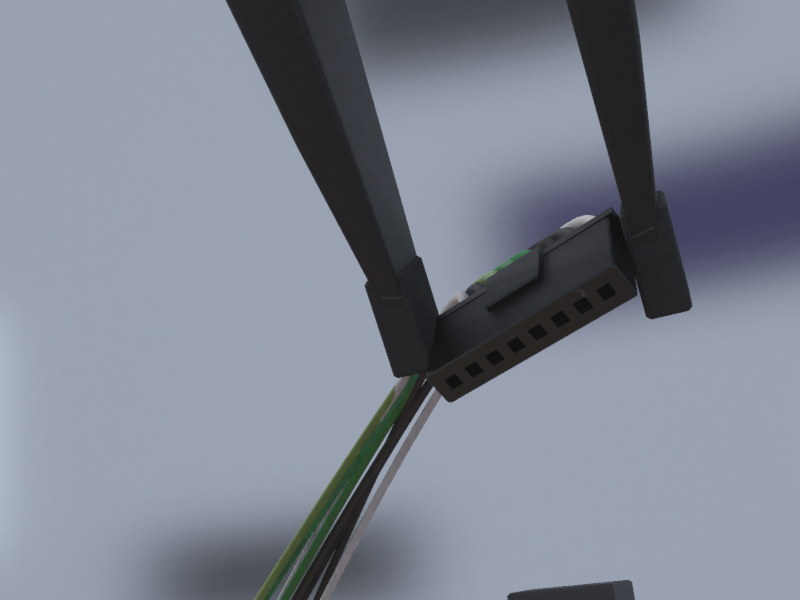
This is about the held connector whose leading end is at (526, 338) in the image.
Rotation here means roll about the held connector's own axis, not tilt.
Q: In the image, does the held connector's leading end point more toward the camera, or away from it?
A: Toward

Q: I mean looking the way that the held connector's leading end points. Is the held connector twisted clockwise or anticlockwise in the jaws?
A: Clockwise
